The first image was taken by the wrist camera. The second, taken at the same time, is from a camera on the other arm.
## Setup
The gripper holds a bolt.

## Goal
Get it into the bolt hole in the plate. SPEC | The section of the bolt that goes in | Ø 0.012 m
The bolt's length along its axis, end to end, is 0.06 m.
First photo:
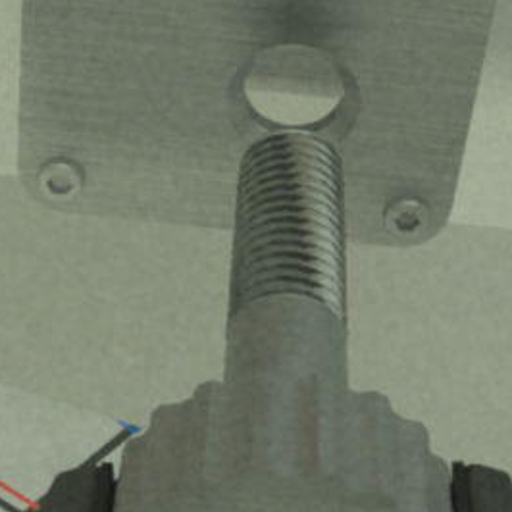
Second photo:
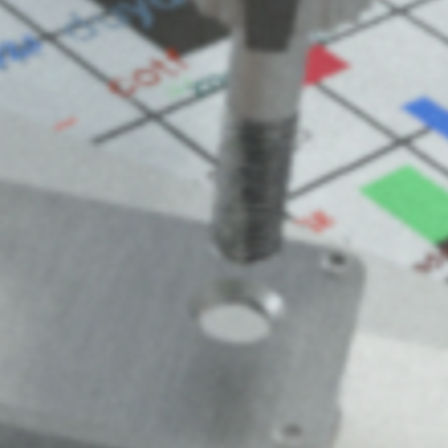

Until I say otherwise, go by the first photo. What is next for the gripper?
It's lined up and straight, so guide it straight in.
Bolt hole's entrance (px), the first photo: (293, 102)
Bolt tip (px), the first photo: (291, 169)
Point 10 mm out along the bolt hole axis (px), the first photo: (291, 149)
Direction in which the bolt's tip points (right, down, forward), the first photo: [0.02, -0.53, 0.84]
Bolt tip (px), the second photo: (244, 245)
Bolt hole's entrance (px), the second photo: (236, 309)
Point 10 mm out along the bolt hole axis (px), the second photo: (241, 263)
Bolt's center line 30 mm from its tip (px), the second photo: (263, 92)
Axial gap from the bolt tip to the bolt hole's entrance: 13.9 mm
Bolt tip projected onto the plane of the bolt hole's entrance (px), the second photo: (237, 309)
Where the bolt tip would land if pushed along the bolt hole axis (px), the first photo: (293, 103)
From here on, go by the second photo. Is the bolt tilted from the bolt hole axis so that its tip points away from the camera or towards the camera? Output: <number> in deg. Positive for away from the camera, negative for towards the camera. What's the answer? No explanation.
0
